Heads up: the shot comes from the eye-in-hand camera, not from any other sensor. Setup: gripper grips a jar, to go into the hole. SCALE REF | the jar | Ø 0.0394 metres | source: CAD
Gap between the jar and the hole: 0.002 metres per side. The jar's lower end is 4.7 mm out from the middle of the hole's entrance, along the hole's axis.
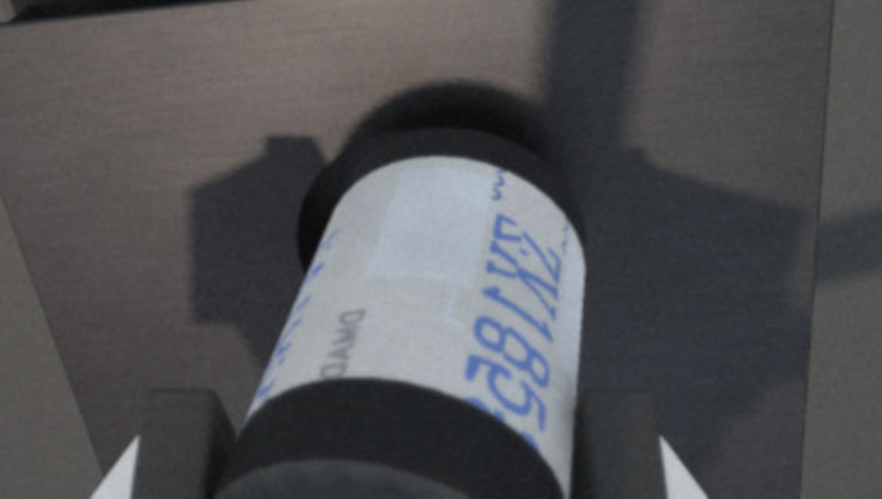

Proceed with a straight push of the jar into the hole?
Not yet. Tilt the jar's rear end 9° right and 8° toward the camera, pivoting on its leading end. Shift the jar 6.1 mm left and 7.0 mm away from the camera. Then push it straight in.
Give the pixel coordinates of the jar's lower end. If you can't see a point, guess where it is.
[462, 224]
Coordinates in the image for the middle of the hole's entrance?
[424, 244]
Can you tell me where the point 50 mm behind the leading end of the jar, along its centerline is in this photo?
[398, 490]
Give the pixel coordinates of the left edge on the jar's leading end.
[355, 211]
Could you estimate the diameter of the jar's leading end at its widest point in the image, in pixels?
221 px
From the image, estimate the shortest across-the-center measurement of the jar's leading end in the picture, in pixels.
169 px
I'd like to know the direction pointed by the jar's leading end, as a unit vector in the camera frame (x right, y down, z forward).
[0.20, -0.55, 0.81]
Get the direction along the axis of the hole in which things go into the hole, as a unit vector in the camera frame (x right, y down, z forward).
[0.04, -0.44, 0.90]
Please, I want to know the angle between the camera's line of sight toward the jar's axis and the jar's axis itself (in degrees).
40°
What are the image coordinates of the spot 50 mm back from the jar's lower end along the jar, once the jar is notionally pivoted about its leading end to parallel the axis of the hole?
[465, 457]
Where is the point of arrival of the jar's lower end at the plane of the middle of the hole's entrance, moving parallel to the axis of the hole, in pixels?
[462, 209]
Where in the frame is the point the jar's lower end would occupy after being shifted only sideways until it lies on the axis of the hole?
[423, 260]
